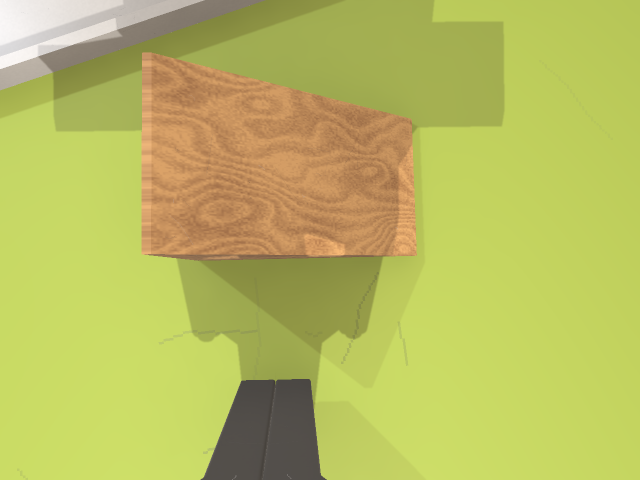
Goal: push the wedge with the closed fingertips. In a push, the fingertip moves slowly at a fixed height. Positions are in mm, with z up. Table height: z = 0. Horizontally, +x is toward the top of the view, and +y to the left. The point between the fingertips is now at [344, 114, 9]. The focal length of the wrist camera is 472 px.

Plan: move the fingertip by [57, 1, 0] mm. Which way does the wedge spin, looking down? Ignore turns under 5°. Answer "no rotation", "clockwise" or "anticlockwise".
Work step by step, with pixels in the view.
The push goes from [276, 416] to [274, 218].
In the view, it goes mostly up.
The center of mass is at [269, 180]. Projected to the push's height, it's at [271, 185].
The push's line passes through the center of mass.
Pushing up, through the center of mass, slides it with almost no turn.
Answer: no rotation
